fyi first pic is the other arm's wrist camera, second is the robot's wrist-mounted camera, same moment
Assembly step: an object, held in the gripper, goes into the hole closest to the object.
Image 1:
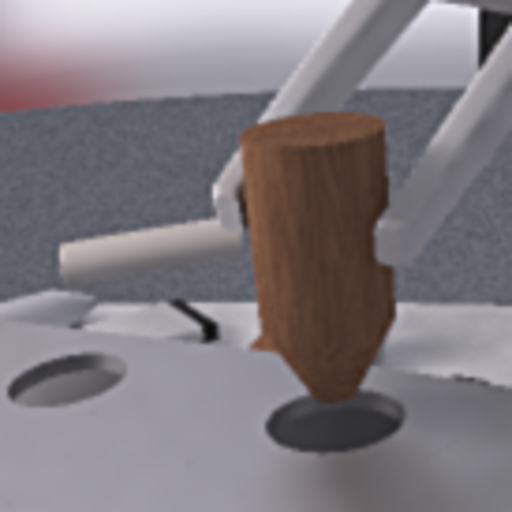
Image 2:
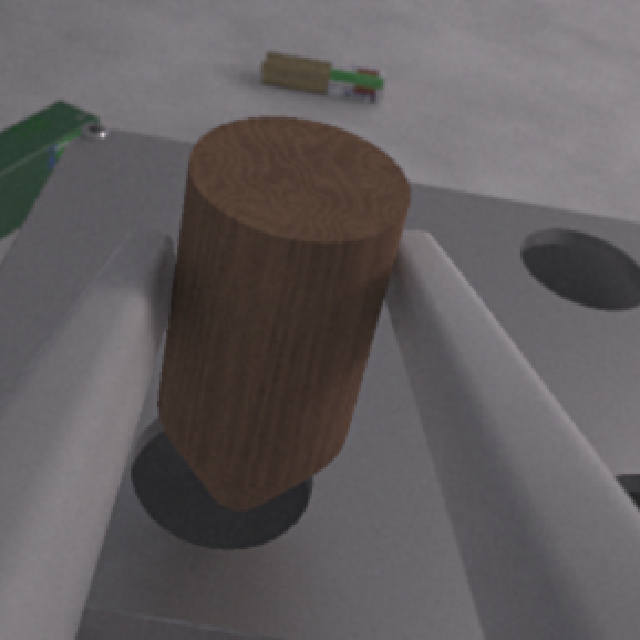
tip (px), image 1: (334, 393)
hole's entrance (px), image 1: (335, 419)
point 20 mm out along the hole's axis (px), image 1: (327, 336)
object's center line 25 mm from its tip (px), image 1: (325, 289)
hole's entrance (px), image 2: (222, 468)
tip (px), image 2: (238, 484)
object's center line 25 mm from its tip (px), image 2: (261, 371)
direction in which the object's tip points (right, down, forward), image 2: [-0.16, 0.86, 0.48]
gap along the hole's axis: 3.5 mm
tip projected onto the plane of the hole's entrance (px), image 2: (235, 498)
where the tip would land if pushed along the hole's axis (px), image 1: (336, 407)
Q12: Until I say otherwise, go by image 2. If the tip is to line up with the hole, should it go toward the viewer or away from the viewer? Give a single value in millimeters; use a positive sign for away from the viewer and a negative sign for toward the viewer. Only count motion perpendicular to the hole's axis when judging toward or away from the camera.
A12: 5.5
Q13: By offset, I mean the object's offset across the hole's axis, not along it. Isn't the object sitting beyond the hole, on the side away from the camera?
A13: No
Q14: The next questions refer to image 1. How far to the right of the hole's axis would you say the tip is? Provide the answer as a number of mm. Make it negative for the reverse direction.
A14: 0.4
